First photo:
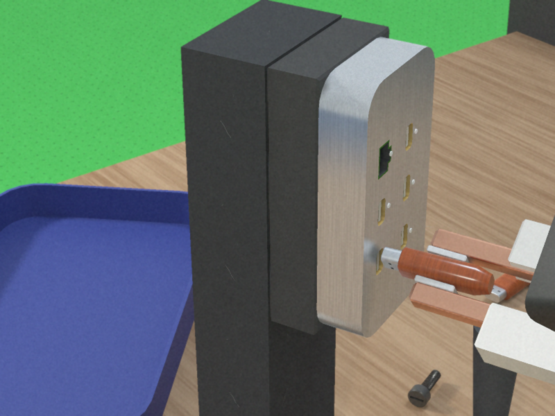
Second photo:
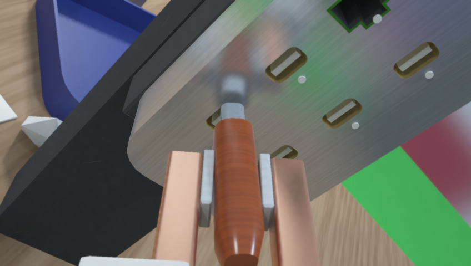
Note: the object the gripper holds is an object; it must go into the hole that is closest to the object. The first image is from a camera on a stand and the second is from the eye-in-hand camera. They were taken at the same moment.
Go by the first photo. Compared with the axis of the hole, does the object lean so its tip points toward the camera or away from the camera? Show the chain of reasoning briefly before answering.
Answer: If it were straight, the object would be seen about 69° from end-on
It's seen about 73° from end-on
Its back end leans 73 - 69 = 4° away from the camera, so its tip points toward the camera
Answer: toward
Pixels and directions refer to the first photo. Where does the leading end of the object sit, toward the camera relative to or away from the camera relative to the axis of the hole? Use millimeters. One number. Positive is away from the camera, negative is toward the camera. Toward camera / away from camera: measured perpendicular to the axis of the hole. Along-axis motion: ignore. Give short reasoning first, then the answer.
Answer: The first photo: tip at (385,257), hole at (379,261)
The second photo: tip at (231,117), hole at (224,117)
Let g be the gap along the axis, d the offset away from the first photo's camera, and s the offset downward in the first photo
s ≈ -2.4 mm
In the first photo it looks 1.5 mm out along the axis: 0.93 g + 0.36 d = 1.5
In the second photo it looks -0.2 mm out along the axis: 0.63 g + 0.76 d + 0.19 s = -0.2
Solving: g = 2.2 mm, d = -1.5 mm
Answer: -1.5
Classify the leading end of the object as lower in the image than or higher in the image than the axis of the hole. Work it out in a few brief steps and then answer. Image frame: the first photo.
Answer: Tip at (385,257), hole at (379,261)
Gap along the axis ≈ 2.2 mm
Pushed straight in, it lands at (380,255)
Its miss has a component of 5.9 px up in the image
Scale that way ≈ 2.5 px/mm
Offset = 5.9 / 2.5 = 2.4 mm
Answer: higher
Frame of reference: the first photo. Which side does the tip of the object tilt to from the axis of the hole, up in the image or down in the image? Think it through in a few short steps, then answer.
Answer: Tip at (385,257)
30 mm back along its center line: (456,275)
If it were straight, that would be at (454,277)
The difference has a component of 2.7 px up in the image
At about 2.57 px/mm, that's 2.7 / 2.57 = 1.1 mm
Its back end leans asin(1.1 / 30) = 2° that way, so its tip points down in the image
Answer: down
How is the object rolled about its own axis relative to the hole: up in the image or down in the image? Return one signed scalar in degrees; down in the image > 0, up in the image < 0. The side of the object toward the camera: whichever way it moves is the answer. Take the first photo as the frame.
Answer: +38
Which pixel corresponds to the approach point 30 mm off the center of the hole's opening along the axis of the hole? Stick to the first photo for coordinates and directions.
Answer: (448,282)
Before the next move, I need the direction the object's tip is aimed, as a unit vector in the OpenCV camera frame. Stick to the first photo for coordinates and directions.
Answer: [-0.90, -0.22, 0.38]
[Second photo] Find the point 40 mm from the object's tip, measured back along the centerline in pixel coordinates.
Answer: (239,248)
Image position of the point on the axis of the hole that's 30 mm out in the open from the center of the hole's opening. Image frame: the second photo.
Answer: (221,201)
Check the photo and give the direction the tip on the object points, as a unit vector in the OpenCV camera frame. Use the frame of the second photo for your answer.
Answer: [-0.05, -0.70, 0.72]
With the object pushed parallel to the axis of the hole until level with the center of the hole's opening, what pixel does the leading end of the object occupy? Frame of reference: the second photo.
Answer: (231,112)
